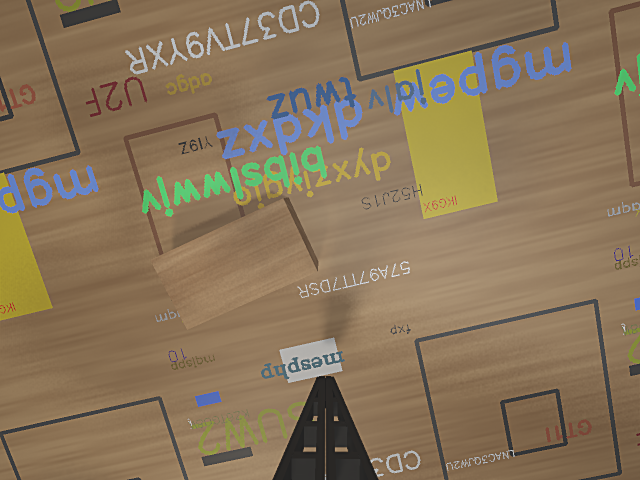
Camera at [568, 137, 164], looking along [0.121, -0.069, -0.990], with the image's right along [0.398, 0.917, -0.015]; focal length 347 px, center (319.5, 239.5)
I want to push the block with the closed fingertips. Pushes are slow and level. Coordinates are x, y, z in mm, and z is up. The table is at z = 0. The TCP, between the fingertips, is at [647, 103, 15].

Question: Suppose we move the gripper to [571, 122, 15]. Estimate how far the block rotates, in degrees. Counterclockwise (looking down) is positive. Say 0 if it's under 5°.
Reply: 37

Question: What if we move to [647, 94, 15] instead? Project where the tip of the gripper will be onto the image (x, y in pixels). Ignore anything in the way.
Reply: [308, 387]

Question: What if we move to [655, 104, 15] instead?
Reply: [336, 395]
